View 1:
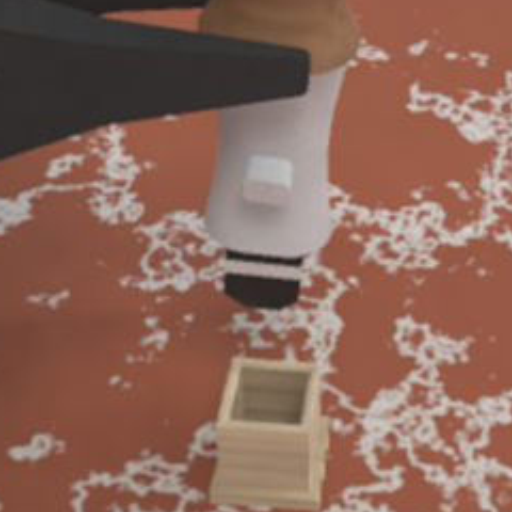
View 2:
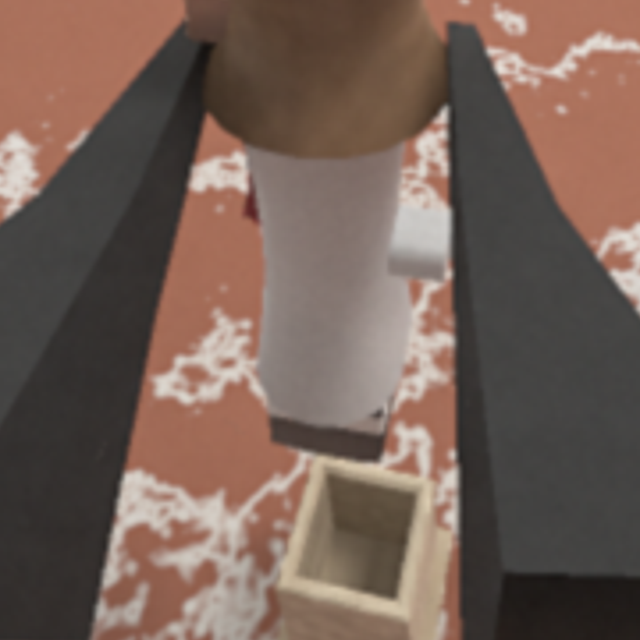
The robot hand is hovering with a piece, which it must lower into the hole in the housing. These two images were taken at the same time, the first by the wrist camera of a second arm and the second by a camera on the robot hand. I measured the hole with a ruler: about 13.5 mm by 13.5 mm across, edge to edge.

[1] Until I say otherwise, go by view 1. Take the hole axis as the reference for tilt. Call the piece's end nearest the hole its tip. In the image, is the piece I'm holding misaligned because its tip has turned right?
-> No
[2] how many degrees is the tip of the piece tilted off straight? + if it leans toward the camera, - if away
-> -3°
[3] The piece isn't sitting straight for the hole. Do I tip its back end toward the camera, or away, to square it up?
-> Away
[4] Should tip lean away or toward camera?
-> toward
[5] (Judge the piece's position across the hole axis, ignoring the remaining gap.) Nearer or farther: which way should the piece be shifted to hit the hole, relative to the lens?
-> Nearer
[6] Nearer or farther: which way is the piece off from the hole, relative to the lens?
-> Farther
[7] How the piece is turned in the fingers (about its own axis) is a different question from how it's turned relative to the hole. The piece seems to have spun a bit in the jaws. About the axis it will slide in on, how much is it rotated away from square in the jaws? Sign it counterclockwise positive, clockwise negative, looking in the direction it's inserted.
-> -9°
